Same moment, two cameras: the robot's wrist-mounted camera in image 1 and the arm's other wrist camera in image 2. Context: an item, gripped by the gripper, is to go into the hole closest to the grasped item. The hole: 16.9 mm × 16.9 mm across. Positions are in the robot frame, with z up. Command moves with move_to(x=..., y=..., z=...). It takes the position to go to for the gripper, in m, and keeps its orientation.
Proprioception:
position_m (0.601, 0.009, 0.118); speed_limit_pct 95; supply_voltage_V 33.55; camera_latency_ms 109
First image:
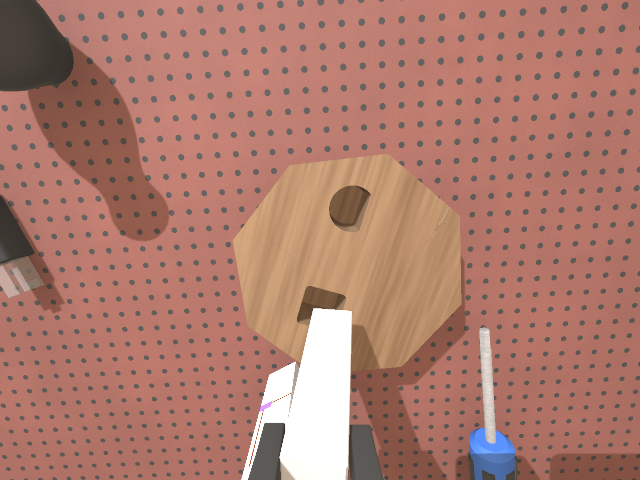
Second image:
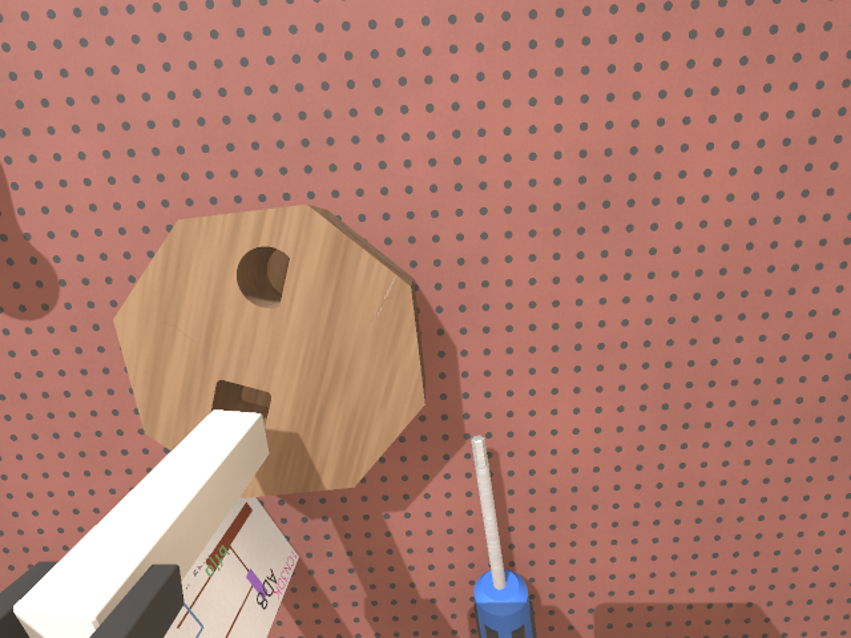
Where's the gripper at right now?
(0.601, 0.009, 0.118)
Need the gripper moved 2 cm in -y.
move_to(x=0.601, y=-0.011, z=0.118)
